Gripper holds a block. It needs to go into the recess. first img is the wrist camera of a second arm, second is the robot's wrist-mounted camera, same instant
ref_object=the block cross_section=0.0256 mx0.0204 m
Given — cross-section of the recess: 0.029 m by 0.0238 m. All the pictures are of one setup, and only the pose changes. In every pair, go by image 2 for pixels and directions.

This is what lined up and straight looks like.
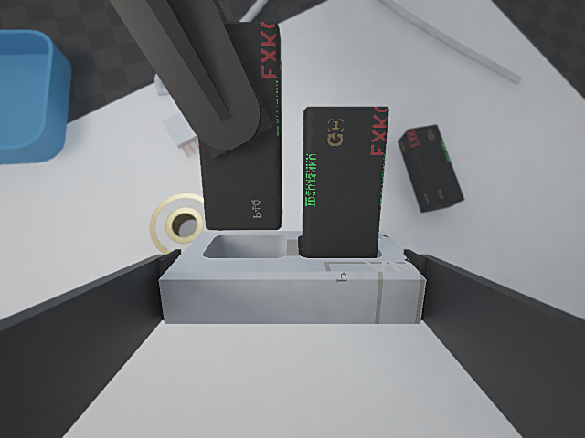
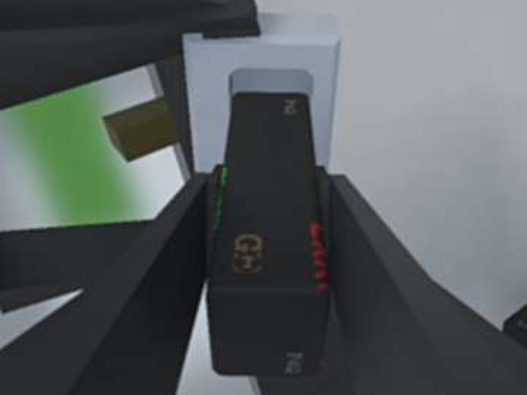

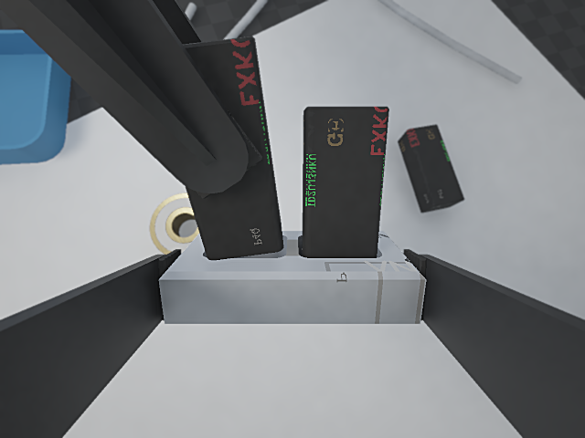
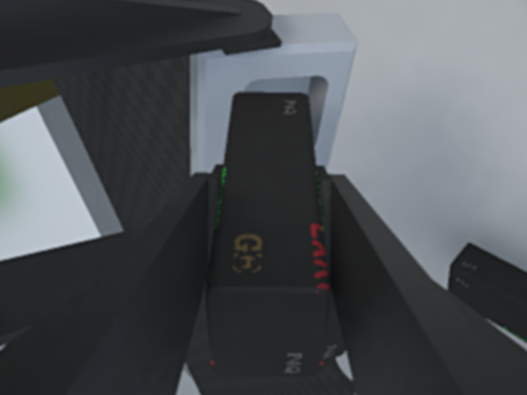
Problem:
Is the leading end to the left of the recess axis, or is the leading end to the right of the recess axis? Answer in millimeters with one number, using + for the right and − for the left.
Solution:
-4
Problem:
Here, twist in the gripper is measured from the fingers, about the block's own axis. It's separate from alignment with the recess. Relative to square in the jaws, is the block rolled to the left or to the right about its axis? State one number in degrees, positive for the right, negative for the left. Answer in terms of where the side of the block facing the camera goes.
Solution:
0
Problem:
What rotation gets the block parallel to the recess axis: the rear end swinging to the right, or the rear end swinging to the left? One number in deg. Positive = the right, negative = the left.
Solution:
12
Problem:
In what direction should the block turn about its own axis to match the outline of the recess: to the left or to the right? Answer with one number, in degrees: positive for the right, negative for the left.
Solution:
4
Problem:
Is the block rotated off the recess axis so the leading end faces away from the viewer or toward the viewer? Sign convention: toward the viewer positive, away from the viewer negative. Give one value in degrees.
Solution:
-11
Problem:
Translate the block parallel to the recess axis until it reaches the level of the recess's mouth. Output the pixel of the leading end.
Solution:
(267, 121)
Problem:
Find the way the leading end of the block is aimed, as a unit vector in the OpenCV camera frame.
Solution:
[-0.01, -0.55, 0.84]

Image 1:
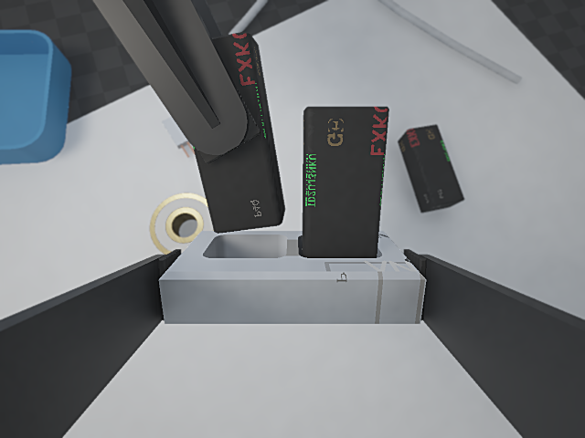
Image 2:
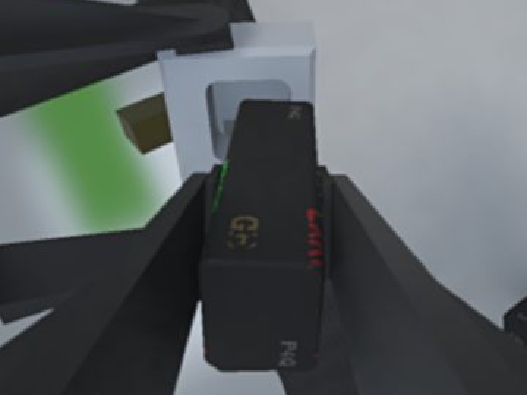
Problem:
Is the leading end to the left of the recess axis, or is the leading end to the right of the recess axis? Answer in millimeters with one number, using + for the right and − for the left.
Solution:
7
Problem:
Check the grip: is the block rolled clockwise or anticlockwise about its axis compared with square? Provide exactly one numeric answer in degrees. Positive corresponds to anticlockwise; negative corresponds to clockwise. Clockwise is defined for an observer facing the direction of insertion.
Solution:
0
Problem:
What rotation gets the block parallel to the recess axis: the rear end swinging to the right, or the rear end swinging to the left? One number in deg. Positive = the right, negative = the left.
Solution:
3
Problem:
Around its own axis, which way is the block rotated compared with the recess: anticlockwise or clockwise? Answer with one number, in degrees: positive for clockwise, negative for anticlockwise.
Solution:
3
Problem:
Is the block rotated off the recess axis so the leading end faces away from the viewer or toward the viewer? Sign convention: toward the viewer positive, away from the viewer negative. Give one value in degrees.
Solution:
-8
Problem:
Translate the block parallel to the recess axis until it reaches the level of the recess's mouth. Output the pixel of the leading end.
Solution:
(275, 125)
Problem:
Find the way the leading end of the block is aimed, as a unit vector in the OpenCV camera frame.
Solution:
[0.03, -0.44, 0.90]

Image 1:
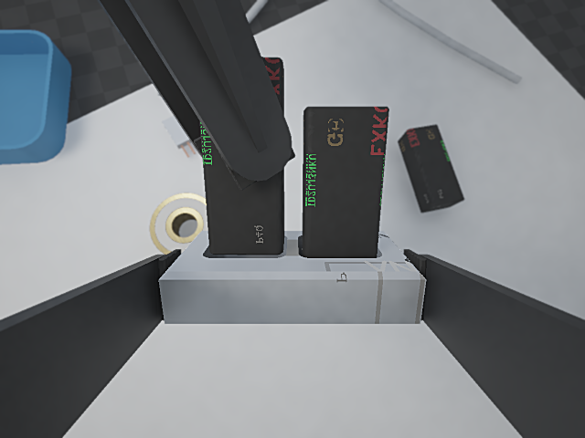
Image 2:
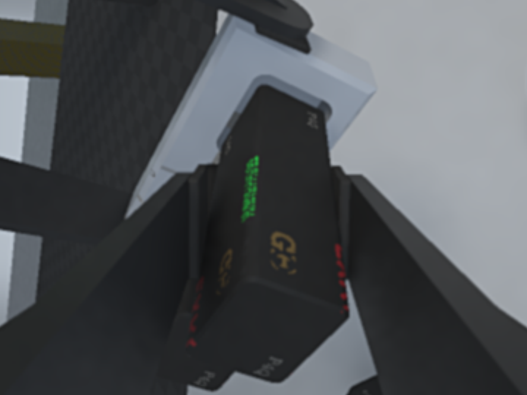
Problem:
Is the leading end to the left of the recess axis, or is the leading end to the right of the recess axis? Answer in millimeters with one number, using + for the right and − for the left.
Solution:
0
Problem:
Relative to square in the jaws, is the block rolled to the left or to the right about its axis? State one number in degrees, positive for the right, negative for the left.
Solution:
28
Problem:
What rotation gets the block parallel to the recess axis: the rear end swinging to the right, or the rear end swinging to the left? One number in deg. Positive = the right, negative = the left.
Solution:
0
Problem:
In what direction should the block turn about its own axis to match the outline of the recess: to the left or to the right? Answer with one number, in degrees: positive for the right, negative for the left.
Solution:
0
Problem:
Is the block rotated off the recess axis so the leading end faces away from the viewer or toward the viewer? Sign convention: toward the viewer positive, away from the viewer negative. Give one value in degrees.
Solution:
0
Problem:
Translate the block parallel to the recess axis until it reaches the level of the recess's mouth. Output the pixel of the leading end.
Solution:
(272, 130)
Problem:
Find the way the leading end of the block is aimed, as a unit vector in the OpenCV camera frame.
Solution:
[0.00, -0.55, 0.84]

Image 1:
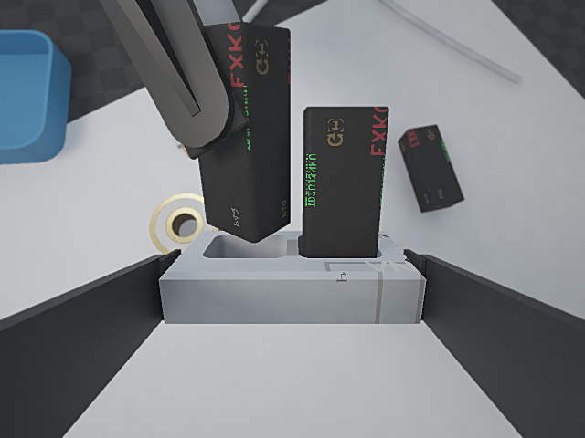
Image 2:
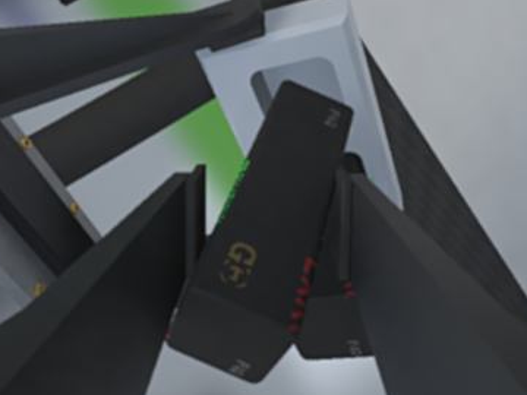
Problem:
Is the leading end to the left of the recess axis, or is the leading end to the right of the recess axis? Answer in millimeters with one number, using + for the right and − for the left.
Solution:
1
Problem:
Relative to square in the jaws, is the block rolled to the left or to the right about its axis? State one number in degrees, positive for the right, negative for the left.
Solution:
17
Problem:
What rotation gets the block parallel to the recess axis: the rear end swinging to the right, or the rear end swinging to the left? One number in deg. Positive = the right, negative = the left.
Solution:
8
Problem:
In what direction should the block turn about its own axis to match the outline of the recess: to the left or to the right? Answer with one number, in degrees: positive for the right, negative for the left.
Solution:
-37
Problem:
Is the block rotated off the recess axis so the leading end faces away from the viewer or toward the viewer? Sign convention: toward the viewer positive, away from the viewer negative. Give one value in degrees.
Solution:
4
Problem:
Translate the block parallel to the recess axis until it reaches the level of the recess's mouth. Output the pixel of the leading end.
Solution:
(305, 107)
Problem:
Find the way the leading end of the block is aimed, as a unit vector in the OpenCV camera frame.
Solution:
[0.26, -0.60, 0.75]
